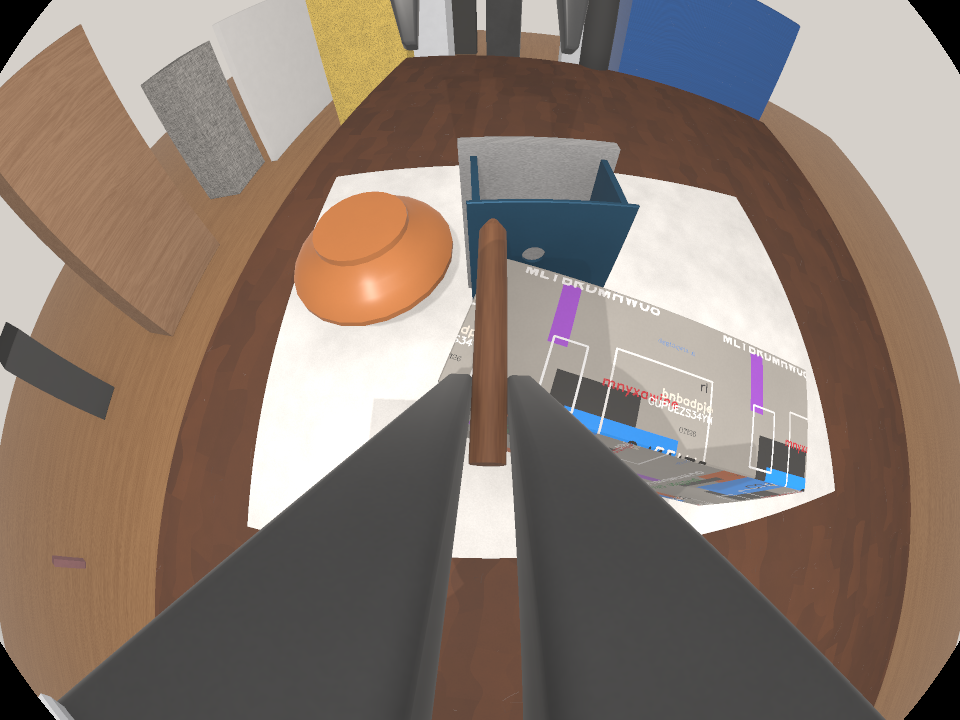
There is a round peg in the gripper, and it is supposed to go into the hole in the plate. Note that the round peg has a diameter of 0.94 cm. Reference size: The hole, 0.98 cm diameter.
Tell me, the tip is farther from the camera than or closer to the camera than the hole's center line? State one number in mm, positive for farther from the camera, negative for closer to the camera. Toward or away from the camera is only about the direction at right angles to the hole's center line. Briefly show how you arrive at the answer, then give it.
Tip at (493, 222), hole at (533, 255)
Gap along the axis ≈ 4.9 mm
Pushed straight in, it lands at (492, 212)
Its miss has a component of 47.0 px closer to the camera
Scale that way ≈ 1.75 px/mm
Offset = 47.0 / 1.75 = 26.9 mm
Answer: -26.9

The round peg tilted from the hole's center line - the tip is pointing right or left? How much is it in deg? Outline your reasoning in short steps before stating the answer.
Tip at (493, 222)
50 mm back along its center line: (490, 351)
If it were straight, that would be at (504, 350)
The difference has a component of 13.4 px left
At about 3.64 px/mm, that's 13.4 / 3.64 = 3.7 mm
Its rear end leans asin(3.7 / 50) = 4° that way, so its tip points right
Answer: right, 4°
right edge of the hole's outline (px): (545, 253)
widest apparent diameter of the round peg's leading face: 10 px
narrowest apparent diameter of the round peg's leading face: 7 px
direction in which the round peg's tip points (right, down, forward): [0.03, -0.91, 0.41]
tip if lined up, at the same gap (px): (535, 264)
